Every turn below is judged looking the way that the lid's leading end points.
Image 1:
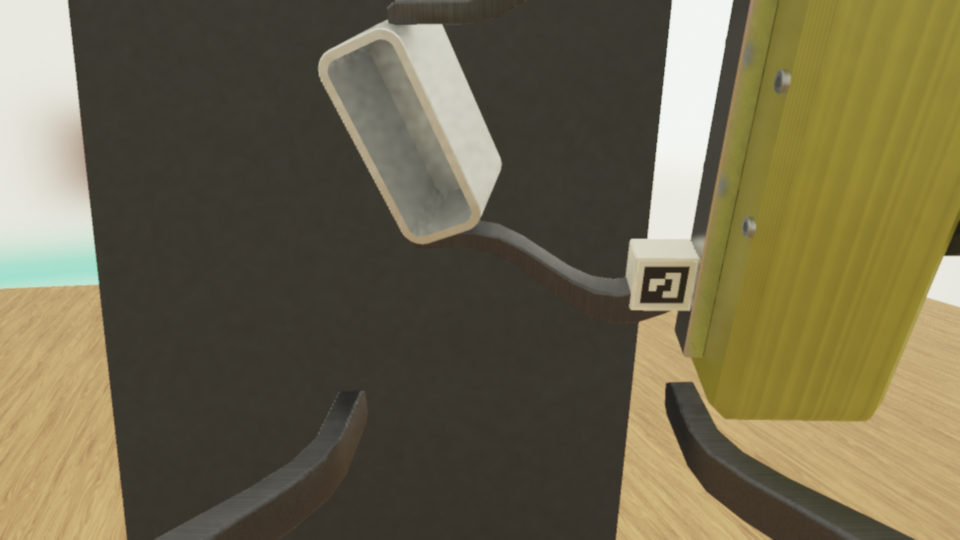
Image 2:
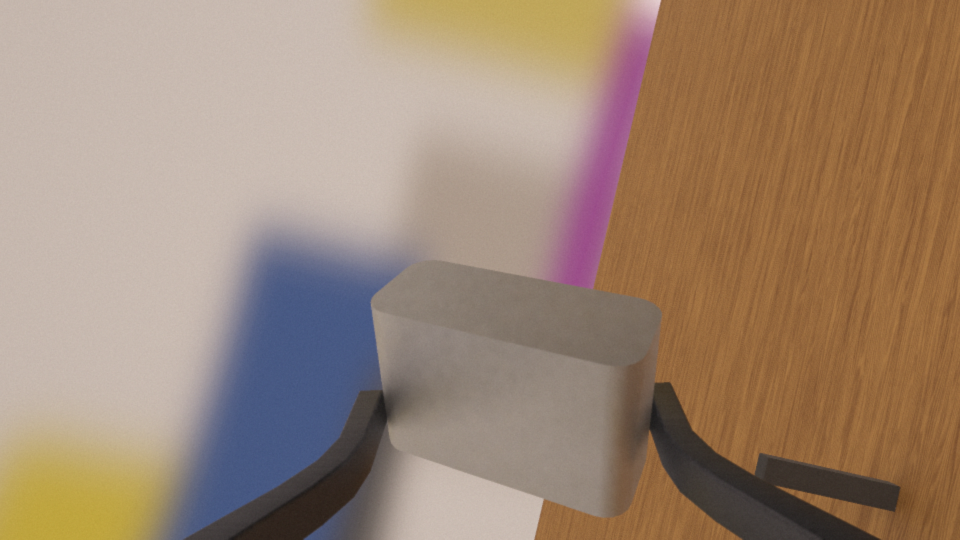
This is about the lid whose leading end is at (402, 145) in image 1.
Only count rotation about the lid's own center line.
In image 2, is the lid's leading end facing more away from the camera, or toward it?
away
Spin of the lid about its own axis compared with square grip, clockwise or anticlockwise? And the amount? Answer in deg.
23° clockwise
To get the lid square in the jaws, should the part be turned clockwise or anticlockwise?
anticlockwise
